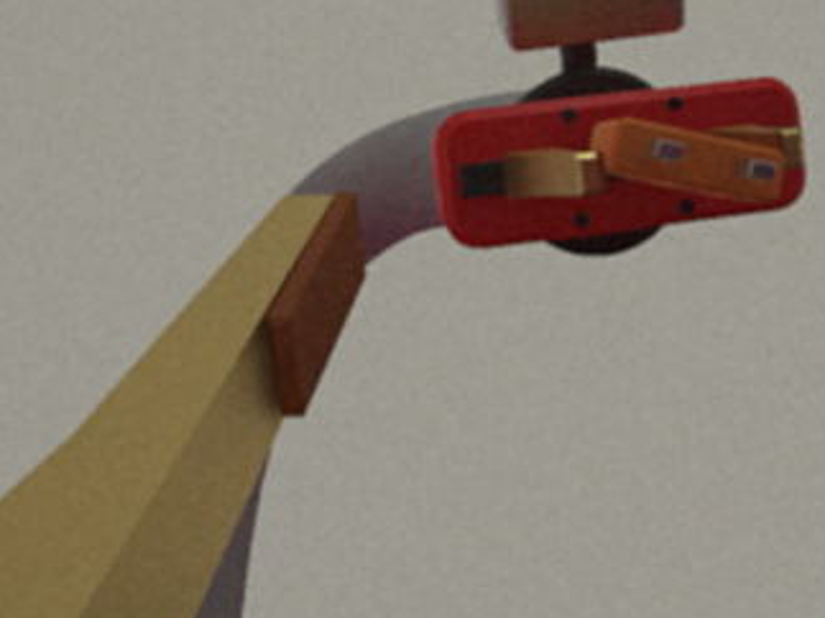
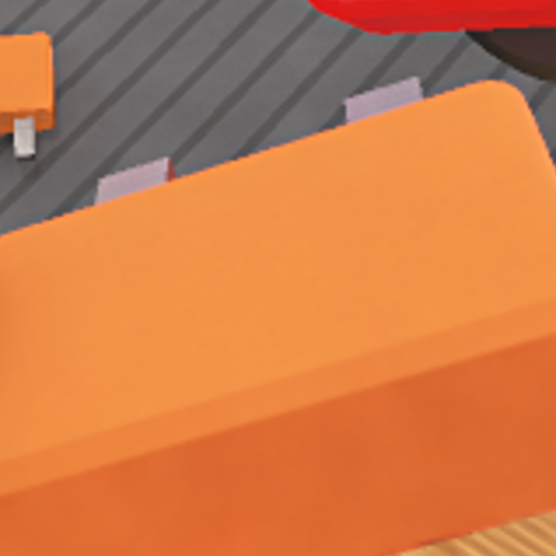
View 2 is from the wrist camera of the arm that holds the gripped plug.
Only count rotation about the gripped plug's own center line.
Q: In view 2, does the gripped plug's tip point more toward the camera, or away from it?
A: away
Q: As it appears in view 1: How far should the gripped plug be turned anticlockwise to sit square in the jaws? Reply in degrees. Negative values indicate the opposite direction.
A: 19
